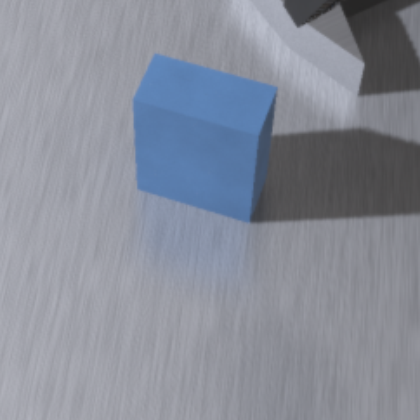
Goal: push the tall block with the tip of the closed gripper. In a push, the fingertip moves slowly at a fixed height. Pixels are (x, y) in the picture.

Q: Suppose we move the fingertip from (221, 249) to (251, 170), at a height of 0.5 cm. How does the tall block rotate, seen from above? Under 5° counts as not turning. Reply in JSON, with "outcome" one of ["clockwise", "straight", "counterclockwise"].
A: {"outcome": "counterclockwise"}
